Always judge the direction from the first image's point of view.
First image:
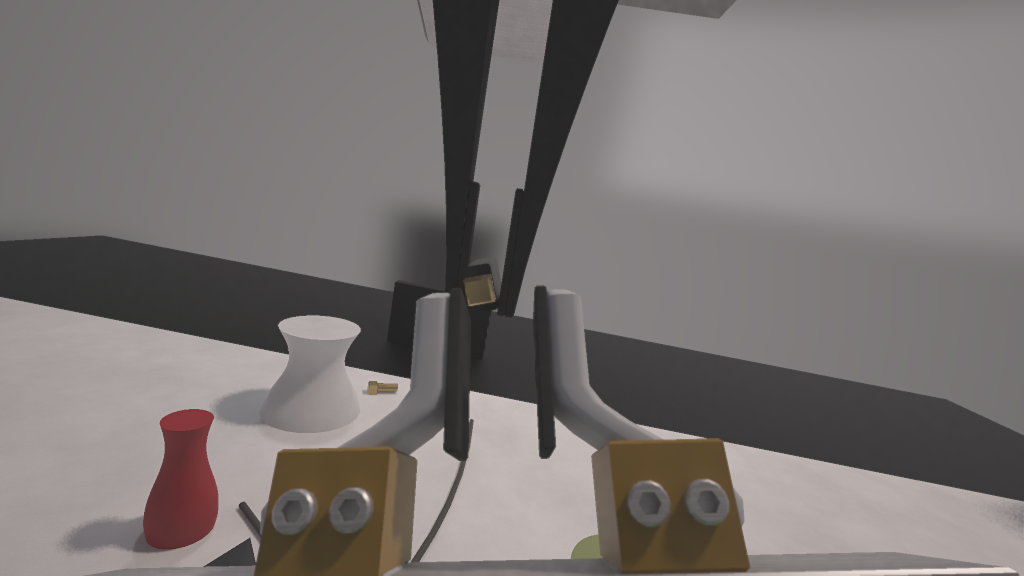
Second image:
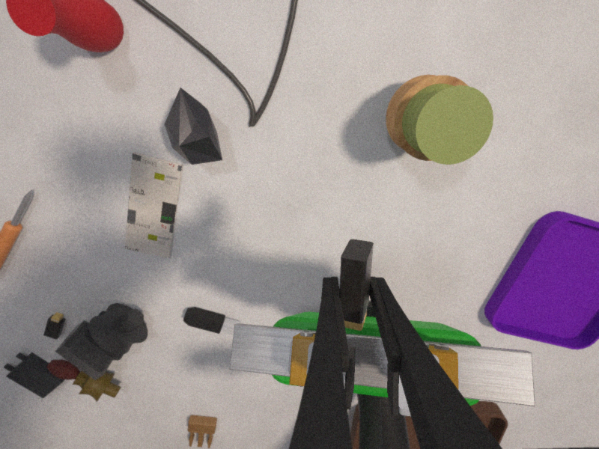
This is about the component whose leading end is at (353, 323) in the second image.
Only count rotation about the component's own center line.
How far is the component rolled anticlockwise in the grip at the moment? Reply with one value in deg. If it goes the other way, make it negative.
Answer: +19.2
